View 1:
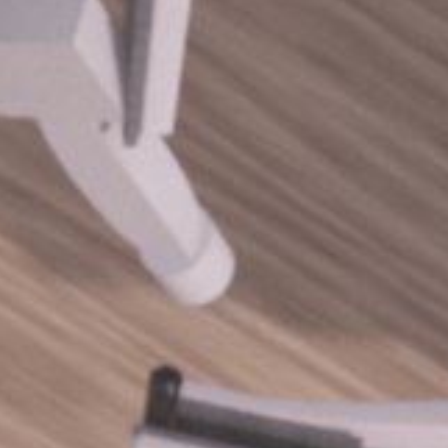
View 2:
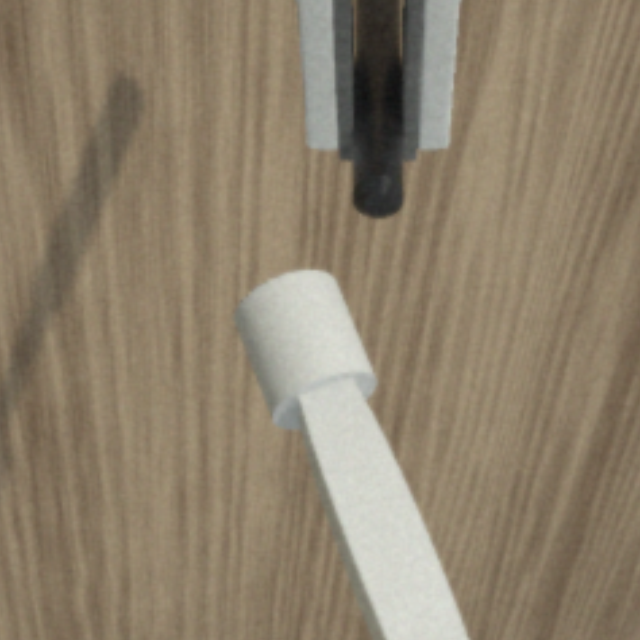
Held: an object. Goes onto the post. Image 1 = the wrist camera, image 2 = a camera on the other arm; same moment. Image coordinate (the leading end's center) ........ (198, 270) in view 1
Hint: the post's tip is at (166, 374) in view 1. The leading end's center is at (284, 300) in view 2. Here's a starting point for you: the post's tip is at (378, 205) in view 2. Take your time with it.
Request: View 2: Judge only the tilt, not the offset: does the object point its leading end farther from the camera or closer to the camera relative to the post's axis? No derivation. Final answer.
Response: closer

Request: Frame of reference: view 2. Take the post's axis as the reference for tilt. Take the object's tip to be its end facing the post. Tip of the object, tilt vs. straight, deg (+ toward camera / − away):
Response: 18.5°

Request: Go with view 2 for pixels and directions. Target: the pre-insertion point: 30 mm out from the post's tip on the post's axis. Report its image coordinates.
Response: (378, 446)

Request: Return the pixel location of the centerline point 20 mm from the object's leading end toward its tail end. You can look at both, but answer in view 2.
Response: (363, 497)

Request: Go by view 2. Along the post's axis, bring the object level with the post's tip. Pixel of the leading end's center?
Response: (290, 202)

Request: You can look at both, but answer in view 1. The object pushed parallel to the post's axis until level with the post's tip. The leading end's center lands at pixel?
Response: (187, 330)
